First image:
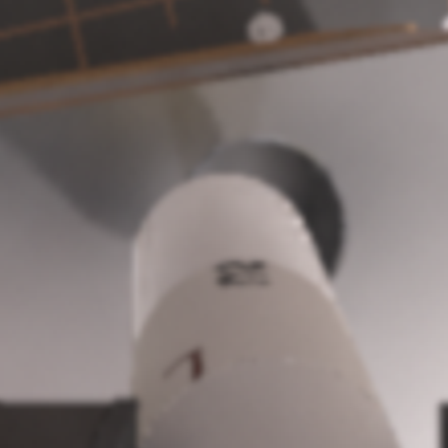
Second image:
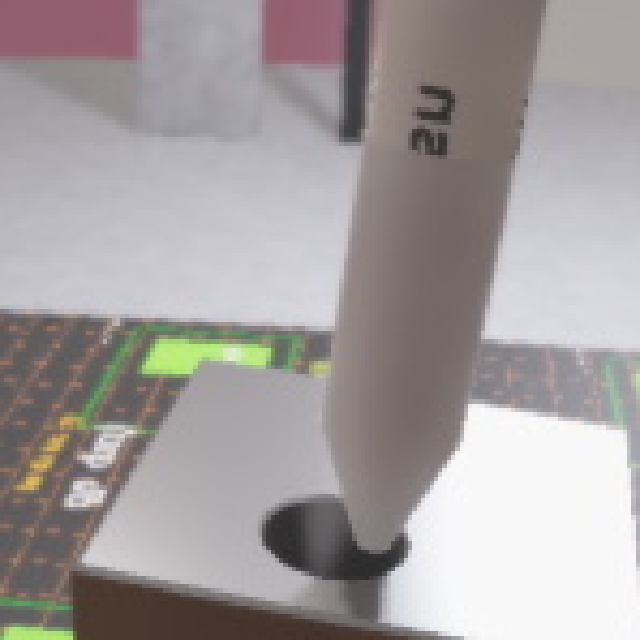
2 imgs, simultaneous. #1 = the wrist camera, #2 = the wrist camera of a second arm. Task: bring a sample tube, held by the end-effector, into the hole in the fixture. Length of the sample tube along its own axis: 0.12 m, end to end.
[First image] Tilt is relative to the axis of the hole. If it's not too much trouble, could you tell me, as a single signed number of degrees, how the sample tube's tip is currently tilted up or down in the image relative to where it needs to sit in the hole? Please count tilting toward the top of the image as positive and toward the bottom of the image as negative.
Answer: +6°

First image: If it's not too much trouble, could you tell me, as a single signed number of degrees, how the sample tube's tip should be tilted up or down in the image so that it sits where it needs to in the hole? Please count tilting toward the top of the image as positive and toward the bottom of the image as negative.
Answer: -6°

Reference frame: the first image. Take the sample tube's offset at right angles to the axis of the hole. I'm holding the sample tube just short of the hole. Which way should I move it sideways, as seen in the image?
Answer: Right.
